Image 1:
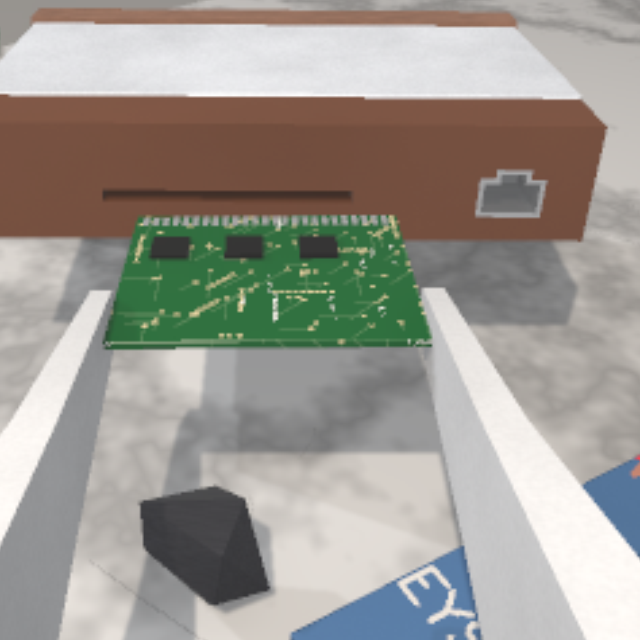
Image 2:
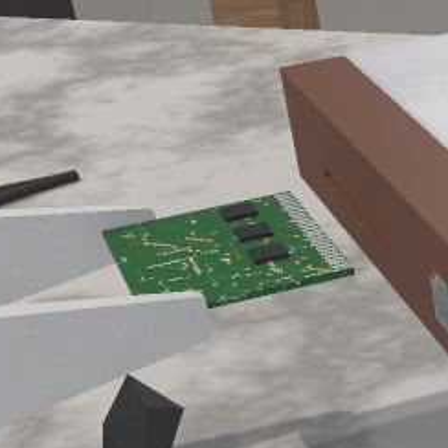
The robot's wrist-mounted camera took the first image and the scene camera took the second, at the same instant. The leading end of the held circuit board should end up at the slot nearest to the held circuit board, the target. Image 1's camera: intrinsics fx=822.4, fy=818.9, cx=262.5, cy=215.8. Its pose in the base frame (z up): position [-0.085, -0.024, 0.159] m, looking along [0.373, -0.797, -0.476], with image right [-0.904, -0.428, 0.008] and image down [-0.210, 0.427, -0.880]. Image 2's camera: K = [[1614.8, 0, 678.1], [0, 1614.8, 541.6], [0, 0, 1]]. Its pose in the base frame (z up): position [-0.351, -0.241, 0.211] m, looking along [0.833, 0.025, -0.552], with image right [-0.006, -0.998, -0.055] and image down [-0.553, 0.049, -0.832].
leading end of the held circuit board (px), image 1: (266, 218)
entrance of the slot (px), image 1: (227, 196)
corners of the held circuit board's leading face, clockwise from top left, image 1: (141, 216), (392, 214), (391, 221), (141, 223)
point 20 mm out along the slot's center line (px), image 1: (223, 243)
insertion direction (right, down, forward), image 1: [0.00, -0.48, 0.88]
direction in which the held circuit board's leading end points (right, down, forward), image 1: [0.00, -0.48, 0.88]
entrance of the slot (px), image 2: (356, 208)
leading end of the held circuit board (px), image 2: (320, 230)
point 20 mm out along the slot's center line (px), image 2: (267, 227)
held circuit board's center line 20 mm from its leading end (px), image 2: (228, 250)
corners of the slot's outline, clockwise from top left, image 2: (323, 165), (391, 243), (393, 256), (325, 177)
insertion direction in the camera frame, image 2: [0.90, -0.28, 0.33]
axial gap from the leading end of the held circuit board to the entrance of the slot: 10 mm
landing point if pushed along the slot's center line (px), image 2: (366, 220)
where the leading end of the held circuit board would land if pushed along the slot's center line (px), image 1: (266, 196)
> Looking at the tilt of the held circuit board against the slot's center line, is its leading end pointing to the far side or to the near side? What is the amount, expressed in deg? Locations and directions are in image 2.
0.0 degrees
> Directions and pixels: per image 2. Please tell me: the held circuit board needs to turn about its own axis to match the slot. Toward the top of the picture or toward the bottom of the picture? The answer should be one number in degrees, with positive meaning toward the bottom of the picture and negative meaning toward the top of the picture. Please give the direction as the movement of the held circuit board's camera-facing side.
1.0
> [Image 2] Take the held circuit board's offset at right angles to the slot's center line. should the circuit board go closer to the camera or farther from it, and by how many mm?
farther from the camera, 8 mm
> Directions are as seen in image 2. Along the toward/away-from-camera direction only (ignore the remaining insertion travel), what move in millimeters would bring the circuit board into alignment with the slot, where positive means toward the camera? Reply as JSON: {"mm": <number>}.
{"mm": -8}
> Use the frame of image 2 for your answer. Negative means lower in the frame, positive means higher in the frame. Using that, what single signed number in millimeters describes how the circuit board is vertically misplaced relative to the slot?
-3 mm
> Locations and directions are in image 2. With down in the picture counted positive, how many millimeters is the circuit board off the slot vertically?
3 mm
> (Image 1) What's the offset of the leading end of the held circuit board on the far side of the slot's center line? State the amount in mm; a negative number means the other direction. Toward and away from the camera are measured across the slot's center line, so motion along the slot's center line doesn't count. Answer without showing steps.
0
